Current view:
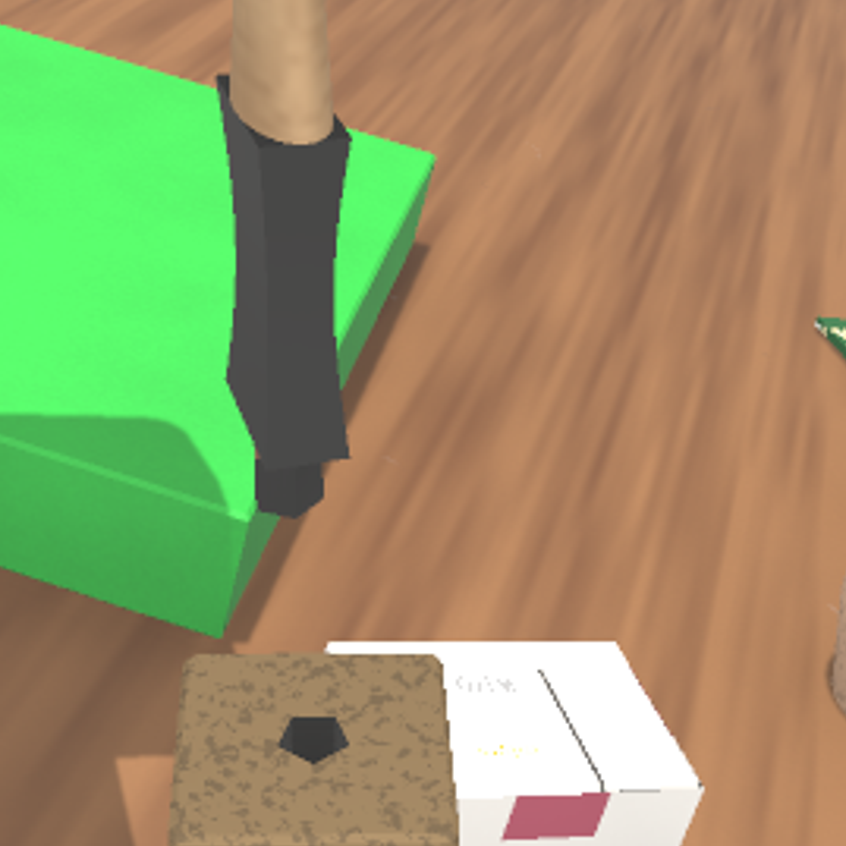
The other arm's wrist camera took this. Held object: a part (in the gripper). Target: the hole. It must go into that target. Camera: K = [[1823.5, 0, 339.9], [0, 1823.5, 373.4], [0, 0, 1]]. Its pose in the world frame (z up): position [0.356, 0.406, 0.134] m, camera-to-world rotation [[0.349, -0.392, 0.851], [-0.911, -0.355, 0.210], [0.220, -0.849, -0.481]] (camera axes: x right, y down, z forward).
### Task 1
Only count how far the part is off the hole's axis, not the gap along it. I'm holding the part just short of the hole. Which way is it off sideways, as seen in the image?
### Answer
Left.

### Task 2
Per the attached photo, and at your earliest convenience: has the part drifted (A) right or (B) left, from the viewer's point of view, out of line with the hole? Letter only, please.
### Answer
B

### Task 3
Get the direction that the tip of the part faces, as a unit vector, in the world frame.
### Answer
[0.09, -0.20, -0.98]

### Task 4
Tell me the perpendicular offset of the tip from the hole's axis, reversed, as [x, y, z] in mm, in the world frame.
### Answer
[2.1, -0.5, 0.3]

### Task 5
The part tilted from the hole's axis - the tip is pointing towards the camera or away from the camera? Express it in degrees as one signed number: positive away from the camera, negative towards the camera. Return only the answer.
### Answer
0.0

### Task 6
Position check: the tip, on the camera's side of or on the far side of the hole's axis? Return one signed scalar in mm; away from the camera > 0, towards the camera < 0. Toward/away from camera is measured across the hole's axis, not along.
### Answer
-1.7

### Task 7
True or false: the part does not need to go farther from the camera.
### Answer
False

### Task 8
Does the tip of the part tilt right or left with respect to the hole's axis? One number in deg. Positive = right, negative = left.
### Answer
0.0

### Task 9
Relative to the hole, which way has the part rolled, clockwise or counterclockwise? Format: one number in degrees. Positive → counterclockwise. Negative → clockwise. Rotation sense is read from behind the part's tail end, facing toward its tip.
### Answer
14.6

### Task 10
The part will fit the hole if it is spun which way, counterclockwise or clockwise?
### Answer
clockwise

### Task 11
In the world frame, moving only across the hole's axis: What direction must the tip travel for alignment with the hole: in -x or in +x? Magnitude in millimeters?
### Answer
2.1 mm +x

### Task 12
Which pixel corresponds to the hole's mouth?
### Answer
[313, 738]

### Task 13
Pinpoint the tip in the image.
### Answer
[286, 499]

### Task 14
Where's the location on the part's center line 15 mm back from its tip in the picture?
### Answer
[282, 239]

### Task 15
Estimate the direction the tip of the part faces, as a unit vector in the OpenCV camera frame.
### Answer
[0.00, 0.86, 0.51]

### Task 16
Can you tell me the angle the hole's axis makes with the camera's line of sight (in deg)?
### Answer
48.2

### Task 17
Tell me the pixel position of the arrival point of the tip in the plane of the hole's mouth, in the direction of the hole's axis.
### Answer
[290, 759]

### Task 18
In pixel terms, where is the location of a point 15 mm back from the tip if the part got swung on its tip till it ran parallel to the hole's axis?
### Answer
[282, 239]

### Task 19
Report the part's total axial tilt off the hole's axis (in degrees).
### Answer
0.0
